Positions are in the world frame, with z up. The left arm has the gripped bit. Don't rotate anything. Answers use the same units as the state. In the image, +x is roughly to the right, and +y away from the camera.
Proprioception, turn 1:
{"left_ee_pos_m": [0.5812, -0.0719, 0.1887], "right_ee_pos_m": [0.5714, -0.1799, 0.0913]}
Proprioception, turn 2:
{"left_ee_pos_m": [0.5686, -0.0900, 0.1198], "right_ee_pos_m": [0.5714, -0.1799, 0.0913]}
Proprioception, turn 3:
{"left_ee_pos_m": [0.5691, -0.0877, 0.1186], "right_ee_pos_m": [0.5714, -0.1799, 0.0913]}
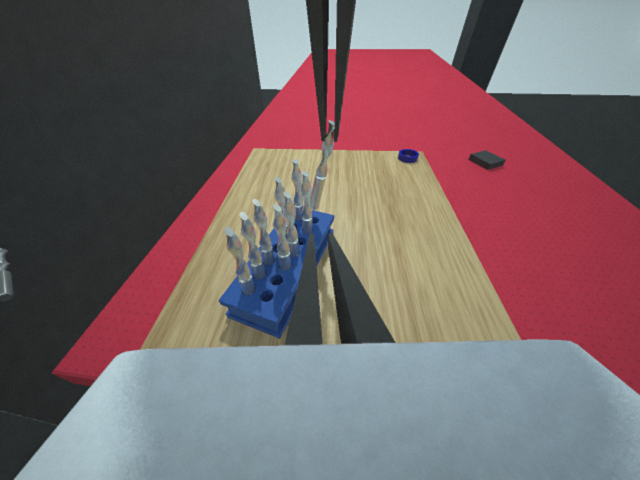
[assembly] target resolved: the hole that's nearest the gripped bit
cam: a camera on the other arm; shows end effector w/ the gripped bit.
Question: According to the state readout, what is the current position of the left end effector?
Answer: [0.5691, -0.0877, 0.1186]

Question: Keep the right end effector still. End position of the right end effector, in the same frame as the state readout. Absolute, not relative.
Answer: [0.5714, -0.1799, 0.0913]
